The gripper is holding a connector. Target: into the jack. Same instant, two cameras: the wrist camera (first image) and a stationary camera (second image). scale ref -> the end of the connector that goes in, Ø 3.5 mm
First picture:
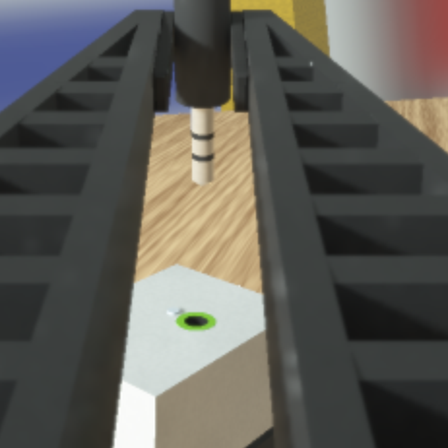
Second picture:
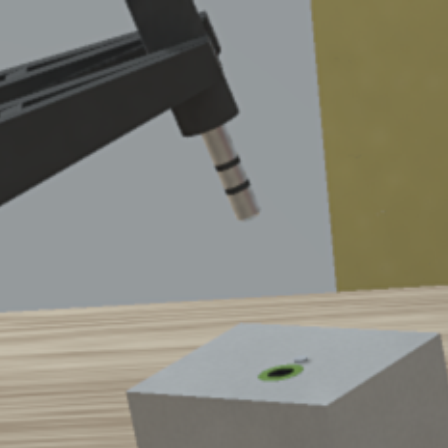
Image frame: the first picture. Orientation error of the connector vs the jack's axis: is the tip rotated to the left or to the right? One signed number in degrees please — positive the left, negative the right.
-1.1
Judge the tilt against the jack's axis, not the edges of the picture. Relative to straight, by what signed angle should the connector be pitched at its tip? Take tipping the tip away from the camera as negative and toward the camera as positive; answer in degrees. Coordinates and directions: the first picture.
+11.6°
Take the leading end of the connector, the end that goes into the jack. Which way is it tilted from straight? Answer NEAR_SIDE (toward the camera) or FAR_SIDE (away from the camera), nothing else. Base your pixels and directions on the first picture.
FAR_SIDE
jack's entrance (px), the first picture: x=196, y=321
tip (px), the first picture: x=203, y=181
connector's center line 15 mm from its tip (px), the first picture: x=202, y=91
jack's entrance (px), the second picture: x=280, y=373
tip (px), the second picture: x=250, y=217
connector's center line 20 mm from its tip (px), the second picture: x=193, y=82
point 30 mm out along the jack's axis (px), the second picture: x=240, y=163
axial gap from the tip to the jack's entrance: 22.6 mm
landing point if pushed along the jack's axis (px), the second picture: x=280, y=374
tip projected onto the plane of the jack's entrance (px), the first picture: x=200, y=321
